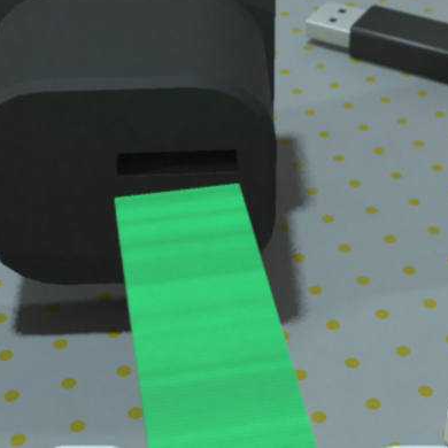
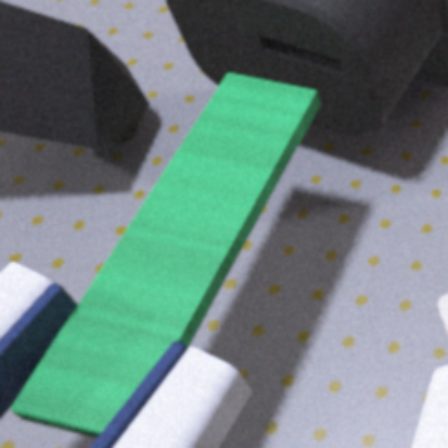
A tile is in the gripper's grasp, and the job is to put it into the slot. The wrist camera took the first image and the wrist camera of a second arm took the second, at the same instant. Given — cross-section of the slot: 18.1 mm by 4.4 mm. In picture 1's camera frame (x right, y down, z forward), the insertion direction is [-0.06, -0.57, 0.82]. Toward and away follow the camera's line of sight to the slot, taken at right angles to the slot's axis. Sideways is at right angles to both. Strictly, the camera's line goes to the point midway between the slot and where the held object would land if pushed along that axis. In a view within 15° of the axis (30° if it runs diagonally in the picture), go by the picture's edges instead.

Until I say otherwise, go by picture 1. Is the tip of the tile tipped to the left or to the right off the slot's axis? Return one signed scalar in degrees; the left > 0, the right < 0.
8

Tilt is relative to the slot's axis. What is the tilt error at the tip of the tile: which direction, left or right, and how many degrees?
Left, 8°

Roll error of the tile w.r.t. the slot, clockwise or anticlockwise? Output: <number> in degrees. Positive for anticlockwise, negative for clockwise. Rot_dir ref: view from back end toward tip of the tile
0
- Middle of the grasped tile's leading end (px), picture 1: [177, 200]
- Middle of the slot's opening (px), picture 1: [177, 163]
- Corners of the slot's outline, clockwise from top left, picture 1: [115, 153], [237, 149], [237, 172], [117, 176]
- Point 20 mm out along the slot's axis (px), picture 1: [177, 251]
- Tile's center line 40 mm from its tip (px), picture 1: [224, 419]
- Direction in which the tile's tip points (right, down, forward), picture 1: [-0.19, -0.56, 0.81]
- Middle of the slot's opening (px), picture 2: [300, 54]
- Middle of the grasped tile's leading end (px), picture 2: [274, 87]
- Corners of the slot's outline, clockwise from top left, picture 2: [257, 34], [339, 60], [343, 75], [263, 49]
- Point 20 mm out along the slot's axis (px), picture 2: [240, 130]
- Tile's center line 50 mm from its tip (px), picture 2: [130, 330]
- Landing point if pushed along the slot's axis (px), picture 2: [300, 54]
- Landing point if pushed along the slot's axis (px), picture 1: [177, 163]
